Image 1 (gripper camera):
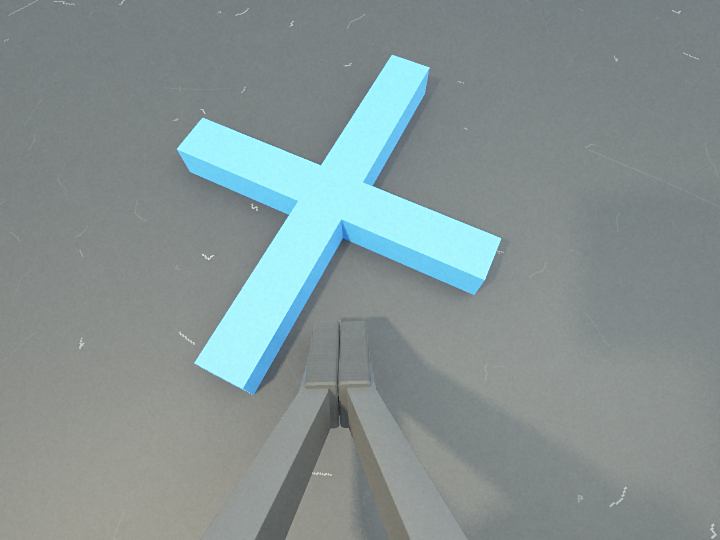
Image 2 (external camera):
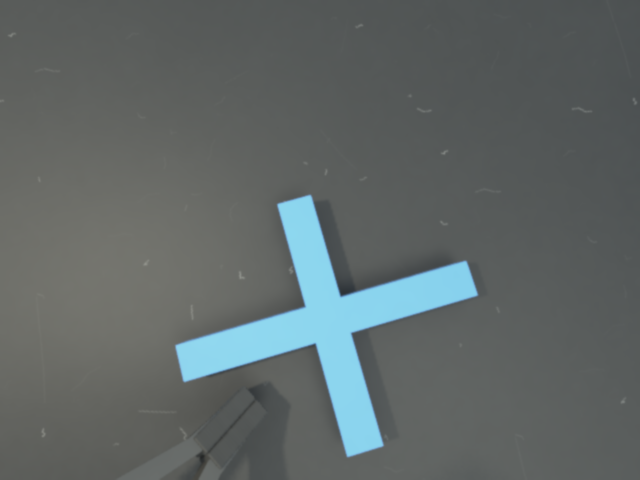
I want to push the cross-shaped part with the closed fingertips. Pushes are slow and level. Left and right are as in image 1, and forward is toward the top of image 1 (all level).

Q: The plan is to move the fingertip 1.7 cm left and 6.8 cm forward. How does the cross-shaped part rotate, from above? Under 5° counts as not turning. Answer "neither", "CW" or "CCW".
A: CW

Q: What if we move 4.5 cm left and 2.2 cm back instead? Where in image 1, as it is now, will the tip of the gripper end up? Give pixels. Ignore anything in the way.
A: [181, 415]

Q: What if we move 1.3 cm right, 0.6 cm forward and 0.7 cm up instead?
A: [383, 315]

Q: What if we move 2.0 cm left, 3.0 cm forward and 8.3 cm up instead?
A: [193, 17]
